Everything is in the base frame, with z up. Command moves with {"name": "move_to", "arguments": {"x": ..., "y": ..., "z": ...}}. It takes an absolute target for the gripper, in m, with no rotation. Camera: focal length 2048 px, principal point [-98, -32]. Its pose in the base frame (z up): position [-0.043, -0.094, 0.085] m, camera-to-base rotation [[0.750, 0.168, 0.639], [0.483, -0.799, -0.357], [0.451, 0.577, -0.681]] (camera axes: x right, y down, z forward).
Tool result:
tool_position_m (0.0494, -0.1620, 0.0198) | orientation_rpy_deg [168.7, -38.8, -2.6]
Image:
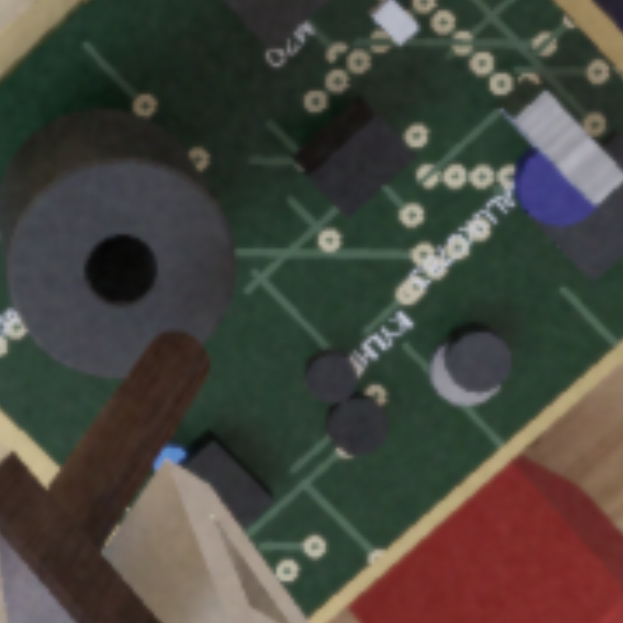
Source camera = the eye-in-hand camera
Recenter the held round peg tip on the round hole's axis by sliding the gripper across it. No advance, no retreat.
{"name": "move_to", "arguments": {"x": 0.0451, "y": -0.1592, "z": 0.0156}}
